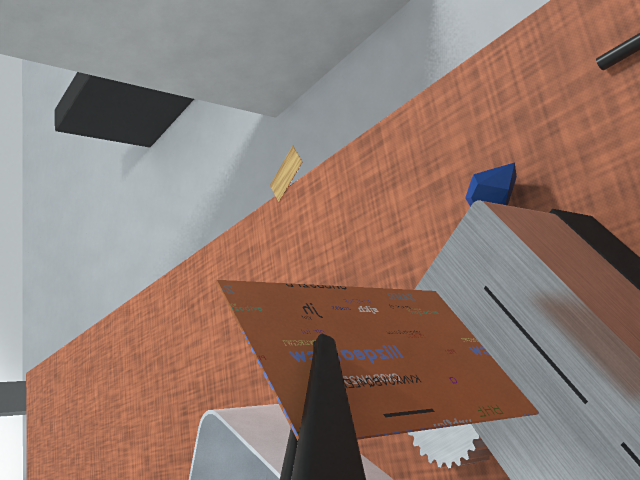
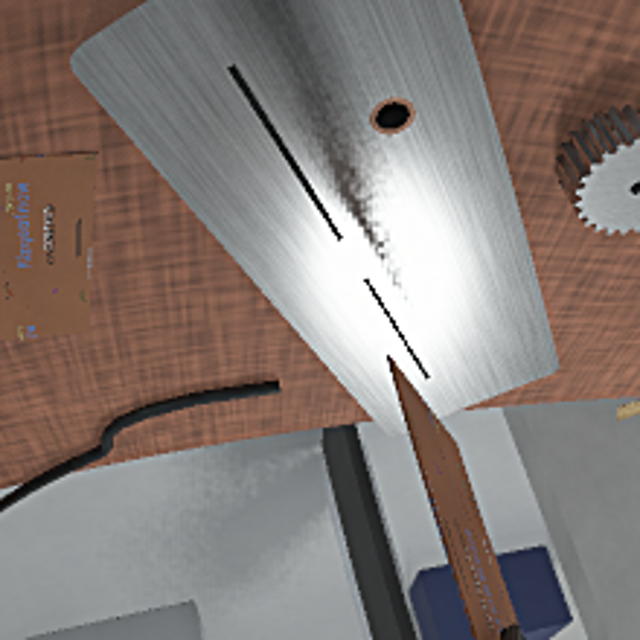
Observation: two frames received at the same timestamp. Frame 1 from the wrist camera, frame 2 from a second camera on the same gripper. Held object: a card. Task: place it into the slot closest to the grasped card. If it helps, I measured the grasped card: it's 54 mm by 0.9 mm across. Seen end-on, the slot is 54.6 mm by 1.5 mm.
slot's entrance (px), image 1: (531, 340)
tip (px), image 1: (482, 347)
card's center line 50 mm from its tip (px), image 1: (365, 350)
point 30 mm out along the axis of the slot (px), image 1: (475, 341)
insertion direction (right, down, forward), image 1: [0.79, 0.08, 0.61]
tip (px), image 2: (425, 404)
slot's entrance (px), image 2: (399, 333)
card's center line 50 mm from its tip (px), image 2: (482, 577)
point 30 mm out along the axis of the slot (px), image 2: (426, 418)
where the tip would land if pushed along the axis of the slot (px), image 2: (401, 329)
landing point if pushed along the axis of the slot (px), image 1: (532, 345)

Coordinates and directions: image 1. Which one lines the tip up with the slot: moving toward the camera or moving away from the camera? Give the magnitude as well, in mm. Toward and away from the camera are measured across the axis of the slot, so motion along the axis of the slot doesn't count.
away, 0.1 mm

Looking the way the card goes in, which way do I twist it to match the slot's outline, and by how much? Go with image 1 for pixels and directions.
Clockwise, 2°

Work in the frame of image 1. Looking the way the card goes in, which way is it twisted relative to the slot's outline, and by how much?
Counterclockwise, 2°

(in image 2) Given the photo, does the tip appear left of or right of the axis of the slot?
right

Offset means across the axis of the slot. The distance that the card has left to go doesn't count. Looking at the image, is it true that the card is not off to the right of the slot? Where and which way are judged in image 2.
No
